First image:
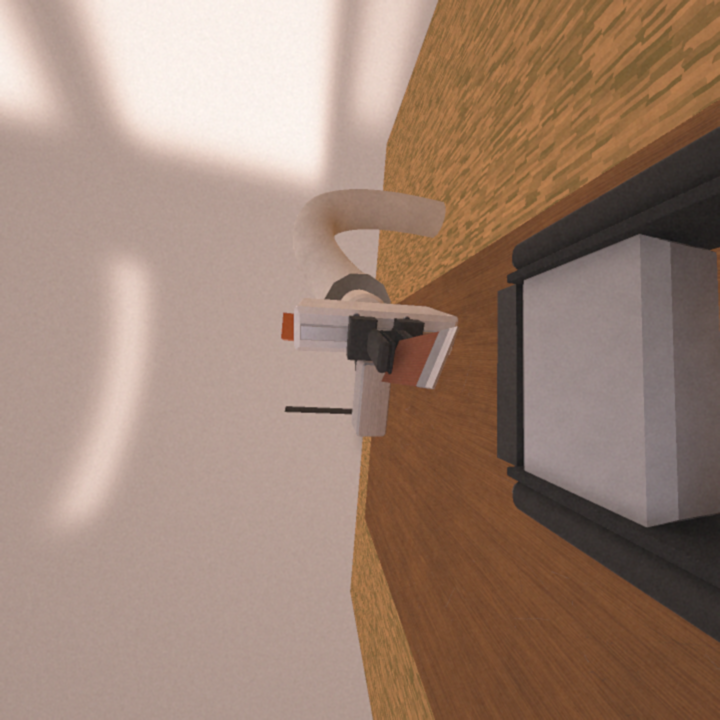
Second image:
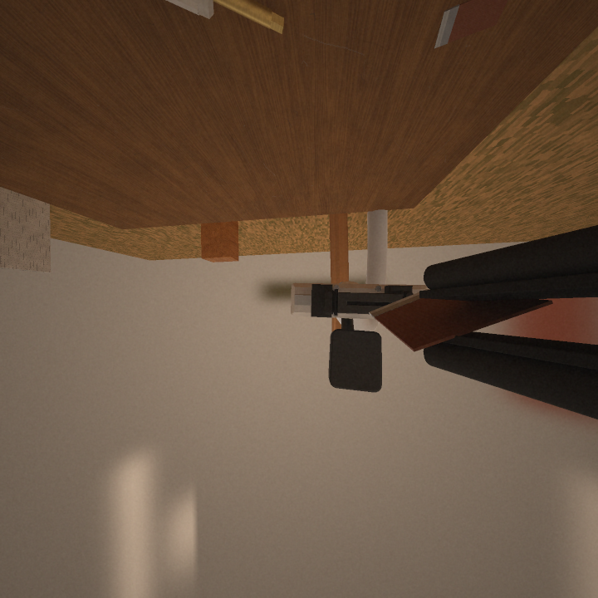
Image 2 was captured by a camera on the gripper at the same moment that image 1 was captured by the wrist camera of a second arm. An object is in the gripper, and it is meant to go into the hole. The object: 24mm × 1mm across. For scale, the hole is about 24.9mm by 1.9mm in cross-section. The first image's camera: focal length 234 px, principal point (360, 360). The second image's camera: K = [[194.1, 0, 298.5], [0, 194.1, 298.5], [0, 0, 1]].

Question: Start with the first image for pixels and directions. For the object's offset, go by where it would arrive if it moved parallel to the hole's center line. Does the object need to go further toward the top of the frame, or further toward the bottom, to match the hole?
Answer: Further toward the bottom
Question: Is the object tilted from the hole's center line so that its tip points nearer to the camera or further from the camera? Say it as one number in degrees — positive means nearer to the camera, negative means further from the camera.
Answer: -5
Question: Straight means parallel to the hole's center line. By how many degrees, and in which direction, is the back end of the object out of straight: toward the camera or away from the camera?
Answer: 5°, toward the camera
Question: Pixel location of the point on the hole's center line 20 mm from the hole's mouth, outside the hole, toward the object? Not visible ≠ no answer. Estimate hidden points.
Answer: (460, 372)
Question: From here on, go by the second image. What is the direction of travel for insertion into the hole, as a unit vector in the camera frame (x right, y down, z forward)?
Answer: [0.16, -0.01, 0.99]
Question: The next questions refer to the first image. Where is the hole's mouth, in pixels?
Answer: (518, 373)
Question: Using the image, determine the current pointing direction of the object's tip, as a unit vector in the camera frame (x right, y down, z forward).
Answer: [0.31, -0.03, -0.95]
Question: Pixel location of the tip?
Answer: (446, 357)
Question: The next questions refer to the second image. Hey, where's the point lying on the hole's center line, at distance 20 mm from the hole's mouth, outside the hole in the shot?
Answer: (378, 305)
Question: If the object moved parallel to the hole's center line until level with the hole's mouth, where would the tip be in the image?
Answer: (379, 300)
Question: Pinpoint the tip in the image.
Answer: (397, 302)
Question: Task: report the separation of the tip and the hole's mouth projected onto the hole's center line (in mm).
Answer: 30.0 mm
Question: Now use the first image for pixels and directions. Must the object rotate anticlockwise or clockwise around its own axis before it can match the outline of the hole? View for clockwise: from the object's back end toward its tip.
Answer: clockwise
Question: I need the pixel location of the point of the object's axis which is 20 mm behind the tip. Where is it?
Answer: (415, 359)
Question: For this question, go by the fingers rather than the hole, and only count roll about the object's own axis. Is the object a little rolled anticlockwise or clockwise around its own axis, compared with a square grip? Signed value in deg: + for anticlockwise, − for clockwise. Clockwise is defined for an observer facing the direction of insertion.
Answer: 25
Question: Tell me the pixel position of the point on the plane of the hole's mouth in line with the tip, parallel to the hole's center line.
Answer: (525, 350)
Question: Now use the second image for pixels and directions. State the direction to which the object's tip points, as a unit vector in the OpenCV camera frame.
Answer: [0.16, -0.09, 0.98]
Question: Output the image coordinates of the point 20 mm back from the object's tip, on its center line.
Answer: (419, 309)
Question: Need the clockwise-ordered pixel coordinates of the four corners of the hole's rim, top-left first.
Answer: (347, 301), (392, 302), (392, 305), (346, 304)
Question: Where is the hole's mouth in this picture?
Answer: (369, 303)
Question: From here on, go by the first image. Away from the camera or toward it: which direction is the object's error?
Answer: Away from the camera.
